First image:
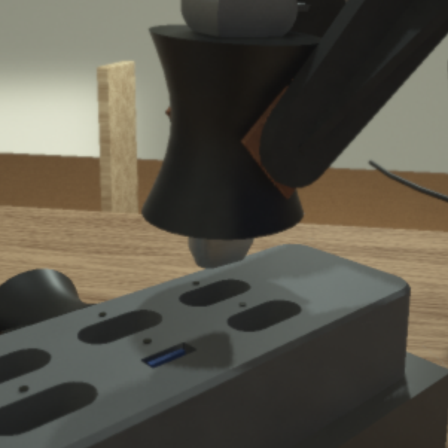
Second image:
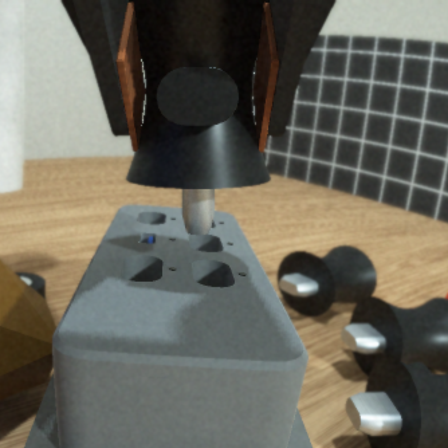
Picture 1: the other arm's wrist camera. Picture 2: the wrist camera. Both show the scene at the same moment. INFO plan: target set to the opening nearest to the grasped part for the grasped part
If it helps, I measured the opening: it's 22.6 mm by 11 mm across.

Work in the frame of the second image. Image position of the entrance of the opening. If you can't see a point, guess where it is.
(212, 272)

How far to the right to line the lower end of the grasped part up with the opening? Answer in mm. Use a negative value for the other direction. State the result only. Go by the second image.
5.1

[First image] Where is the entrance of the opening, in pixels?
(215, 292)

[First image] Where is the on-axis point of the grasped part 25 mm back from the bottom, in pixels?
(227, 170)

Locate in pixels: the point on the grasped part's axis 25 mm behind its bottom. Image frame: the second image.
(198, 135)

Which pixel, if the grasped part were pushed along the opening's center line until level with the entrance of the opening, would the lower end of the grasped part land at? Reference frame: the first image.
(220, 300)

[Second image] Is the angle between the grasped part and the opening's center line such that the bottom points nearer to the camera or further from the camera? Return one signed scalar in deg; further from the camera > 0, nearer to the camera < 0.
1

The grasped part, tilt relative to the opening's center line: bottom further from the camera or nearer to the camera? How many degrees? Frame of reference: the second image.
further, 1 degree

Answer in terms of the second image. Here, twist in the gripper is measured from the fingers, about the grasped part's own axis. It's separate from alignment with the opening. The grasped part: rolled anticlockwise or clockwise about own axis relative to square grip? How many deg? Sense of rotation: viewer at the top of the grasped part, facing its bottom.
0 degrees

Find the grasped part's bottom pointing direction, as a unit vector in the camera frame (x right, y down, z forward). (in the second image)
[-0.01, 0.90, 0.43]

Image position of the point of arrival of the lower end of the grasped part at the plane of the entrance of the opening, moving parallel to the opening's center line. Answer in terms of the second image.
(194, 268)

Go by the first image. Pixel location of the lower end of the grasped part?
(220, 260)

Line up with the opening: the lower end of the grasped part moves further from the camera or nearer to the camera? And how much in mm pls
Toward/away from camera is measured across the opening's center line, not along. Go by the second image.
nearer, 2.1 mm

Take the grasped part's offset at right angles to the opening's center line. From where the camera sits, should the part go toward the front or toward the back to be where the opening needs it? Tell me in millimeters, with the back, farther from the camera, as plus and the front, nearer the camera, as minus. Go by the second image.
-2.1 mm

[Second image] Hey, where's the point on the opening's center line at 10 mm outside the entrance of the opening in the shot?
(216, 237)

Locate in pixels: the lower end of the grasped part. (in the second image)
(198, 228)

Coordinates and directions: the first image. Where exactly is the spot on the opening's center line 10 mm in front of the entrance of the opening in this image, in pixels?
(215, 258)

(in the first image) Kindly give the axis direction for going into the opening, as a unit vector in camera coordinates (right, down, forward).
[-0.01, 0.97, 0.22]
